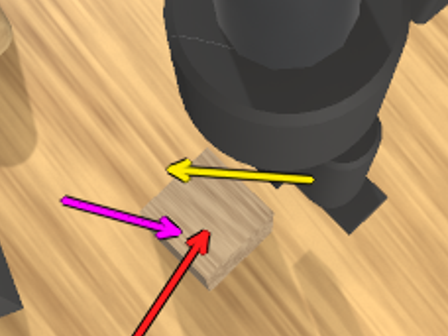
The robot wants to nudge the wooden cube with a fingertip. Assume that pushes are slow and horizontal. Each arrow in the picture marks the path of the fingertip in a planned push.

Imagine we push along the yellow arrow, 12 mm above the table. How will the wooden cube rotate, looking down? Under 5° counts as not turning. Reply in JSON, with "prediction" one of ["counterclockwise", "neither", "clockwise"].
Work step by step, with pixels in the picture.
The push goes from (310, 179) to (171, 169).
In the picture, it goes mostly left.
The center of mass is at (208, 222). Projected to the push's height, it's at (209, 226).
The push's line passes above the center of mass.
Pushing left, above the center of mass, turns it counterclockwise.
Answer: {"prediction": "counterclockwise"}
